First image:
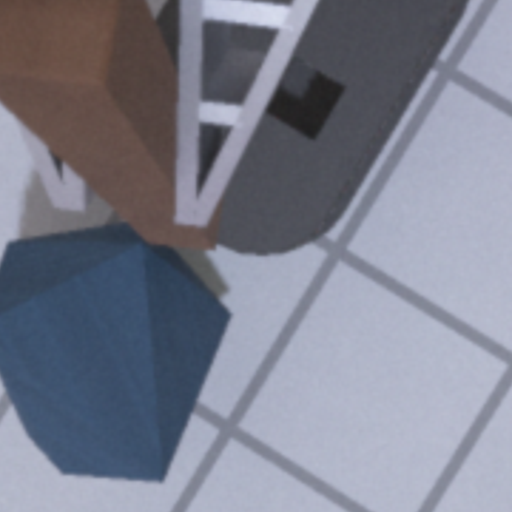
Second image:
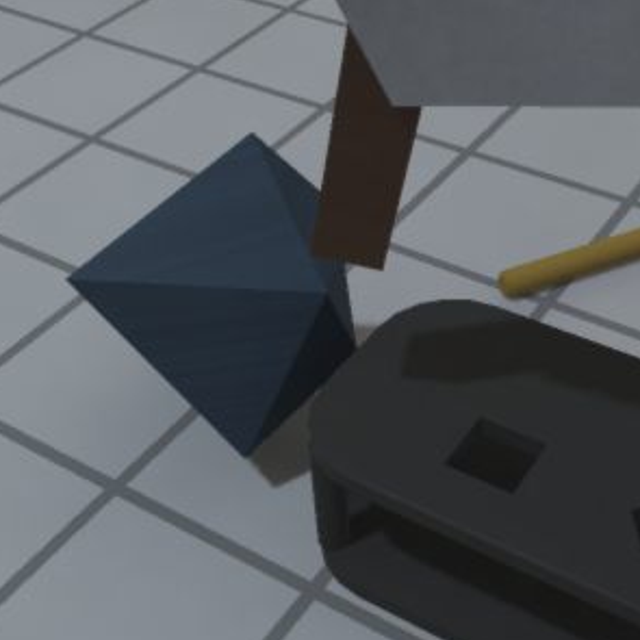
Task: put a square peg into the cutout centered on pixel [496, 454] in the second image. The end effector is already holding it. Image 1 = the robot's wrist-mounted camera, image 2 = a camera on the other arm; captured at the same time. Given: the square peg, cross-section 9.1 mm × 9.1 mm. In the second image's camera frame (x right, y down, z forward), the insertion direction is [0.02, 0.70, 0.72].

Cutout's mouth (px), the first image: (303, 98)
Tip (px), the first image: (187, 215)
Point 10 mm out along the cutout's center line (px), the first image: (294, 91)
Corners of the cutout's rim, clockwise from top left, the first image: (292, 55), (346, 87), (314, 141), (260, 109)
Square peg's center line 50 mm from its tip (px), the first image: (119, 116)
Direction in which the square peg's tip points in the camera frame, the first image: [-0.05, 0.19, 0.98]
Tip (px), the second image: (351, 240)
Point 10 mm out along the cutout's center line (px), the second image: (500, 401)
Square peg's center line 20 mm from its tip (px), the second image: (378, 109)
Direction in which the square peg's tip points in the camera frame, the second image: [-0.17, 0.59, 0.79]
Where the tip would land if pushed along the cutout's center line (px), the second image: (359, 390)
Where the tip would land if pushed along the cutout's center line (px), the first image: (228, 212)
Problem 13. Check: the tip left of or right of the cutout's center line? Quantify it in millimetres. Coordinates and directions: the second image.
Left, 19.0 mm
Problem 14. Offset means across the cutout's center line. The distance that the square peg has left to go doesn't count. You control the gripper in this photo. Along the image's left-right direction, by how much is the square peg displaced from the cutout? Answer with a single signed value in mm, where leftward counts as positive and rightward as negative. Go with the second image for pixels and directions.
+19.0 mm
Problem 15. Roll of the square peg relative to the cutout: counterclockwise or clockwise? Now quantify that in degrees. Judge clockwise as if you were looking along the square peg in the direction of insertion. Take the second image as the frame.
Counterclockwise, 24.5 degrees
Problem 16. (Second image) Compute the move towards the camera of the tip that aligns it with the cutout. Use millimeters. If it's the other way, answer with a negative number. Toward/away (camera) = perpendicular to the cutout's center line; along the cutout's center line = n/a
12.1
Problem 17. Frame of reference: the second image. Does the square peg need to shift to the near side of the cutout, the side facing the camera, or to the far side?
near
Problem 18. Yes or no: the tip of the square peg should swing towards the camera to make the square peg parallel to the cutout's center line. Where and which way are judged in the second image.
Yes
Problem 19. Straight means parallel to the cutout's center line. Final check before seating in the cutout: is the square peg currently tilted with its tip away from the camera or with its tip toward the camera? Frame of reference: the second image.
It is tilted with its tip 7.2° away from the camera.
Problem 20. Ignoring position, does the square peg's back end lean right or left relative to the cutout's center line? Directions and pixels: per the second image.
Right
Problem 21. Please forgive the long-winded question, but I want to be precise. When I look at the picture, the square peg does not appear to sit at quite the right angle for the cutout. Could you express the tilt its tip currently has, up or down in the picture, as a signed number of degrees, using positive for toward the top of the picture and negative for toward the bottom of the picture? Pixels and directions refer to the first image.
-11.2°
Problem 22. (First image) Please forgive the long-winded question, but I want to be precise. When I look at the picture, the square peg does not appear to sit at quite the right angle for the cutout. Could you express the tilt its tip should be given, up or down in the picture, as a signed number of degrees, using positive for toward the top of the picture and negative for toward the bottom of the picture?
+11.2°
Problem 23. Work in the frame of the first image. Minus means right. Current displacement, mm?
12.5 mm
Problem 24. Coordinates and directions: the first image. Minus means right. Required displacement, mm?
-12.5 mm
